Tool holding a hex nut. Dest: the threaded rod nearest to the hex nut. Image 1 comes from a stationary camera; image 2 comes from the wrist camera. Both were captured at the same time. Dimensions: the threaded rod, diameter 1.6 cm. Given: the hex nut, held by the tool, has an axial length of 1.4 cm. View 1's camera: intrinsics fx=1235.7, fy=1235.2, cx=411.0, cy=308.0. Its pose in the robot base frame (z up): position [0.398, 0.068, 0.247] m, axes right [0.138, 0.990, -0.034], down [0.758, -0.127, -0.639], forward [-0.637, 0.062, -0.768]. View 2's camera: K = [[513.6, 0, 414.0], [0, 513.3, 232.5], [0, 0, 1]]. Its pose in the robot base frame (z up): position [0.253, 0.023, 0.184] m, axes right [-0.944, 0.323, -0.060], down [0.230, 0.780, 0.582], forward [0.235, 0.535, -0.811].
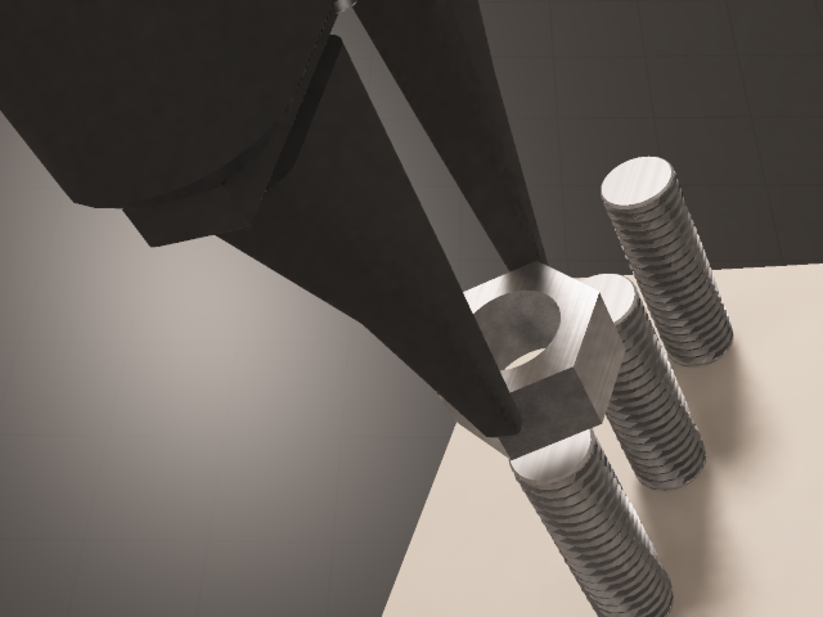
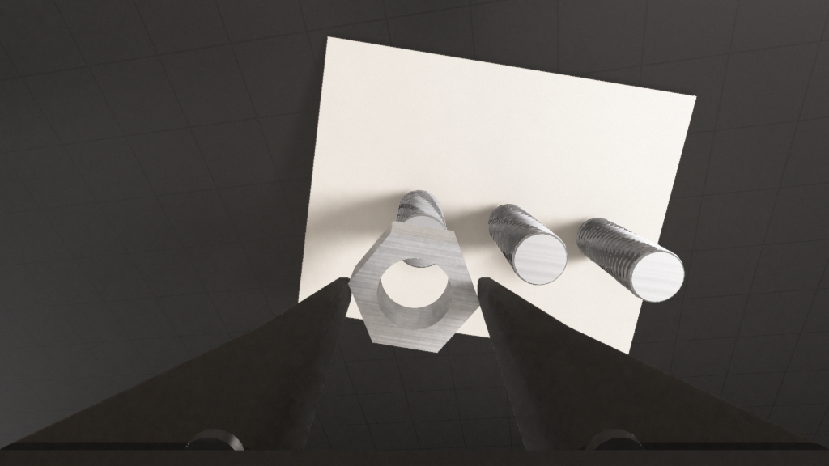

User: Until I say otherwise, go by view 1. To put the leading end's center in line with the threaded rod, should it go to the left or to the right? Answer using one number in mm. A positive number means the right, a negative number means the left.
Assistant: -3.2
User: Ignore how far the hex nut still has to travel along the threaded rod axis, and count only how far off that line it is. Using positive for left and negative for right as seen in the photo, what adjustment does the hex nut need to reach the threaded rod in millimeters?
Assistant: +3.2 mm
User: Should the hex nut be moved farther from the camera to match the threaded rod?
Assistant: Yes
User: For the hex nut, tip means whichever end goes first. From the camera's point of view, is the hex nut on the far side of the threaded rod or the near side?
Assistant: The near side
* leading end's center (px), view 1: [539, 386]
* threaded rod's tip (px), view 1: [549, 445]
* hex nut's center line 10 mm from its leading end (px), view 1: [517, 345]
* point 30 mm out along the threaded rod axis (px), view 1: [484, 328]
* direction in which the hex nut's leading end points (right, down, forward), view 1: [0.41, 0.68, 0.61]
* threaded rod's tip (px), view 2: [421, 241]
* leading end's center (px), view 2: [414, 276]
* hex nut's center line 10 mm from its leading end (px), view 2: [414, 289]
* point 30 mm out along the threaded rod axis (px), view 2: [423, 273]
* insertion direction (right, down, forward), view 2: [0.00, -0.22, 0.98]
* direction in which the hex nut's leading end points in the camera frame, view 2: [0.00, -0.22, 0.98]
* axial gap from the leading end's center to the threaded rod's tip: 17.1 mm
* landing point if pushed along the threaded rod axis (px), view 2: [414, 257]
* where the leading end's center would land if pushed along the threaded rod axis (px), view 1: [574, 451]
